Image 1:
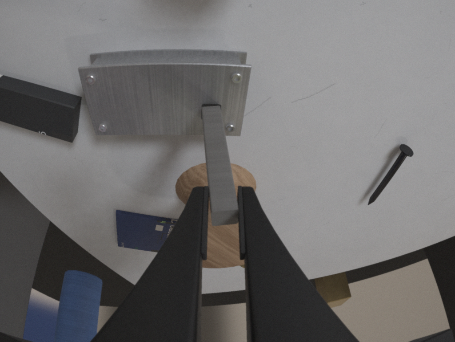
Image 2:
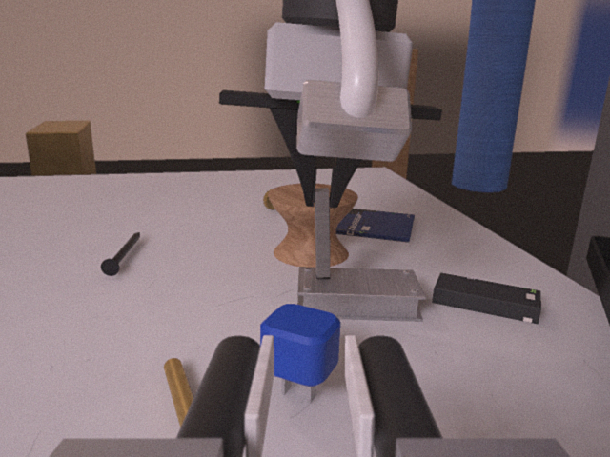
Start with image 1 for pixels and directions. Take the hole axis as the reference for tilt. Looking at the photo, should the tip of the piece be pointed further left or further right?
It should be pointed further right.
